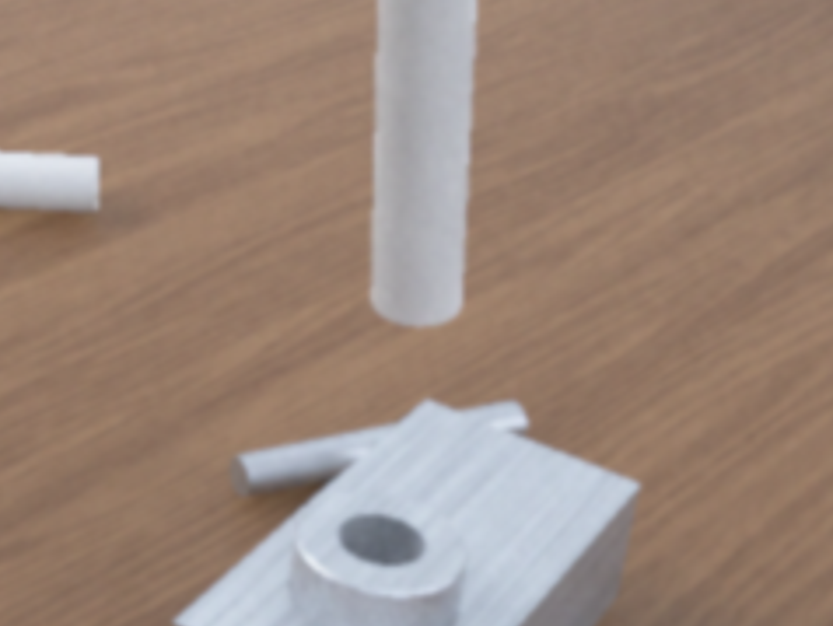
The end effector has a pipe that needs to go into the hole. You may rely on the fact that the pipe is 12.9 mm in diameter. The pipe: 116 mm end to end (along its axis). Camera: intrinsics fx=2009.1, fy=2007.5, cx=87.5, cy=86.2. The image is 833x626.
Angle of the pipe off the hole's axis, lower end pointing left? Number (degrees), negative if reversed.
-5
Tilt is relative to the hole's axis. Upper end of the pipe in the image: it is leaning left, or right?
left
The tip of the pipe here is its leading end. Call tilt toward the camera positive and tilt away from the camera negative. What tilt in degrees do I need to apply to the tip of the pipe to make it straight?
+7°
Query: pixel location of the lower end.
[416, 300]
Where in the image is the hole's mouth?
[381, 539]
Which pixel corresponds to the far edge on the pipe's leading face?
[419, 275]
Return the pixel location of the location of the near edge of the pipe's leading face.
[413, 325]
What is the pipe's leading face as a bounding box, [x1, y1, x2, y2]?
[371, 275, 461, 326]
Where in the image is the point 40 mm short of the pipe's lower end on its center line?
[425, 57]
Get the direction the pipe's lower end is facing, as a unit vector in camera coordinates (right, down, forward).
[0.05, 0.88, 0.48]
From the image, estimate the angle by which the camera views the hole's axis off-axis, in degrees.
56°
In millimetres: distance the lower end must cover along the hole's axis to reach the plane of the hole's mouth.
41.8 mm
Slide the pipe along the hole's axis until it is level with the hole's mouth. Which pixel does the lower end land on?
[381, 539]
